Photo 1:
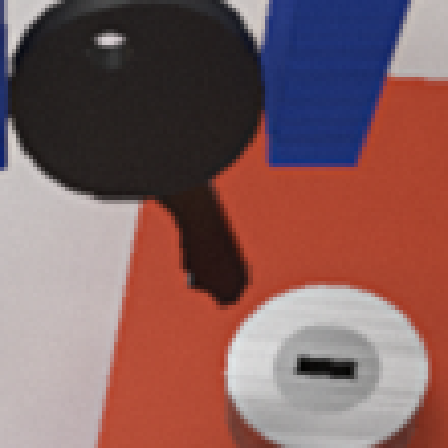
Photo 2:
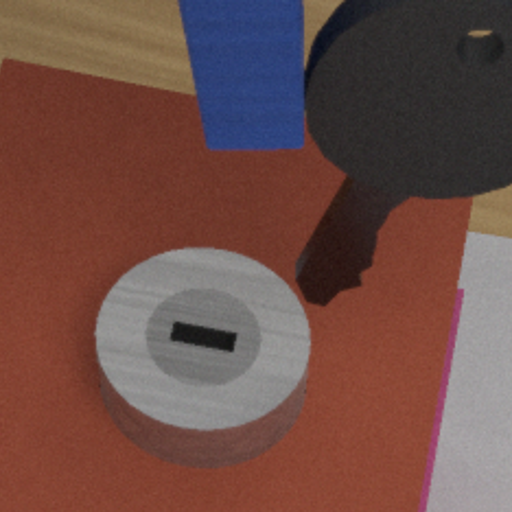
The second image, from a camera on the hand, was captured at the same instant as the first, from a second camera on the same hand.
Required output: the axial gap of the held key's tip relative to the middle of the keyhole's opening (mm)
11.1 mm
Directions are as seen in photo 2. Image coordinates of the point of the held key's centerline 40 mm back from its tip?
(487, 21)
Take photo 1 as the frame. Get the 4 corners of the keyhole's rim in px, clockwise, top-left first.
(297, 356), (357, 361), (355, 380), (295, 374)
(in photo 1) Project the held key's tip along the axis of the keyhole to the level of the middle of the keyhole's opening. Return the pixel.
(226, 358)
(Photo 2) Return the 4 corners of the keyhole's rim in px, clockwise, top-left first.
(174, 321), (237, 333), (233, 352), (169, 340)
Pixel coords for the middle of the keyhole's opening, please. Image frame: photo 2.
(203, 336)
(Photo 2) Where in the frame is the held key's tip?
(315, 295)
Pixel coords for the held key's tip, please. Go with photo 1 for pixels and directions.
(228, 298)
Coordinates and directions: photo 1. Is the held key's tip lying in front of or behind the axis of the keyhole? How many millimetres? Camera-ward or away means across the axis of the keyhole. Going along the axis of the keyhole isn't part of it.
behind, 0.8 mm
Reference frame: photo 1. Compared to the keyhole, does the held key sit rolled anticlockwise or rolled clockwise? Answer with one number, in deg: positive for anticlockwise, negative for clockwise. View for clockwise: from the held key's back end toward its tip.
10
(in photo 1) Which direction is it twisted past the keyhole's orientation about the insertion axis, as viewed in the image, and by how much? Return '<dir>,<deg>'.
counterclockwise,10
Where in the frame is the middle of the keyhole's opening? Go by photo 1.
(326, 368)
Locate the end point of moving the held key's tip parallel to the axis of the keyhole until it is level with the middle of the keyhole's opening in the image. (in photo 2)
(309, 359)
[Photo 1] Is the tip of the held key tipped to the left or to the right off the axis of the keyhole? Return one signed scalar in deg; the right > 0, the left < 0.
17
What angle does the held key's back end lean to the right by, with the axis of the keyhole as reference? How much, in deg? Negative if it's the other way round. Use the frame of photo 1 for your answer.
-17
